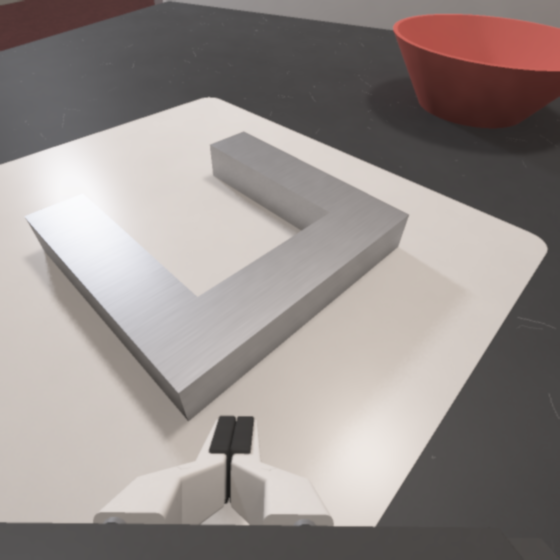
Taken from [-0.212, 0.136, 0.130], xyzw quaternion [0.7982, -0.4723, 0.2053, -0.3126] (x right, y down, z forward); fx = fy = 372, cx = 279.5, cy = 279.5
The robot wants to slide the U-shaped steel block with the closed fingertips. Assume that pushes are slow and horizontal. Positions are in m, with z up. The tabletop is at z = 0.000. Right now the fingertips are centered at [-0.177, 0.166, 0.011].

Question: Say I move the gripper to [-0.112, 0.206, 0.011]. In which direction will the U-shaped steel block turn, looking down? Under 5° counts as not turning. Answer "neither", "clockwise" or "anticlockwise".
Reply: clockwise
